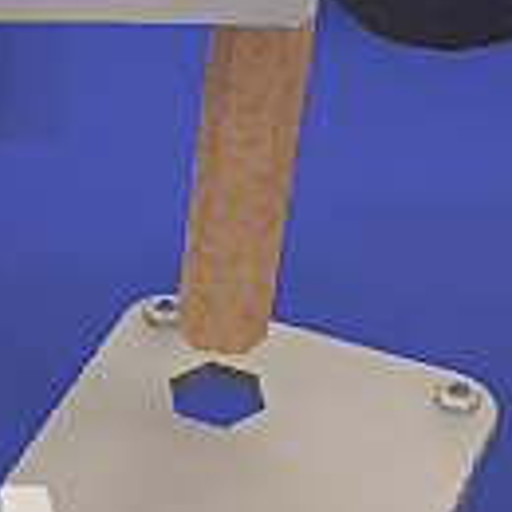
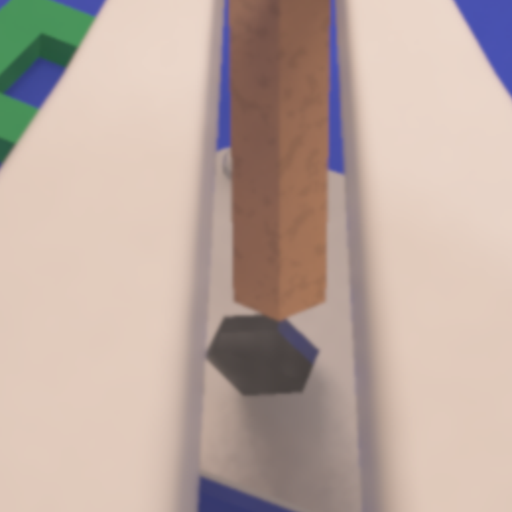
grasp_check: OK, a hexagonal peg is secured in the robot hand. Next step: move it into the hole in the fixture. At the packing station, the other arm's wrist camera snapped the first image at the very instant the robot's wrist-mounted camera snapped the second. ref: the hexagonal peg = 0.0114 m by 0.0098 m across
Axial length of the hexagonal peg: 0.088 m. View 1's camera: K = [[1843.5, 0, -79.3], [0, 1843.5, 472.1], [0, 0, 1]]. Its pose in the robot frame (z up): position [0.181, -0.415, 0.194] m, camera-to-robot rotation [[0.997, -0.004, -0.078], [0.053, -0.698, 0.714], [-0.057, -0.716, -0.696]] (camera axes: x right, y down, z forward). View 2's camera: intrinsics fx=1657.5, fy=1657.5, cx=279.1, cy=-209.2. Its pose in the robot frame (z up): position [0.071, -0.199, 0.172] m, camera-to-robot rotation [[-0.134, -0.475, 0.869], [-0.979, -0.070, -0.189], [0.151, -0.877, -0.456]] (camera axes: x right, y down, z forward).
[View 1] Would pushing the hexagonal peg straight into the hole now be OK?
No. Tilt the hexagonal peg's top 3° left and 9° closer to the camera, pivoting on its tip. Twist it 18° clockwise, as seen from its top. Then push it straight in.
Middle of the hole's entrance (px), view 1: (216, 394)
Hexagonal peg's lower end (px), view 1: (220, 332)
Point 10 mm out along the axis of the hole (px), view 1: (221, 334)
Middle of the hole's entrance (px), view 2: (262, 353)
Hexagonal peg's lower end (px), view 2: (279, 283)
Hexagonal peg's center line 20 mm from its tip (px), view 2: (279, 129)
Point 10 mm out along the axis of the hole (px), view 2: (276, 286)
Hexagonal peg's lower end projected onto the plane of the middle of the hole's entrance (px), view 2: (265, 354)
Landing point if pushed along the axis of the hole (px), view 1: (216, 395)
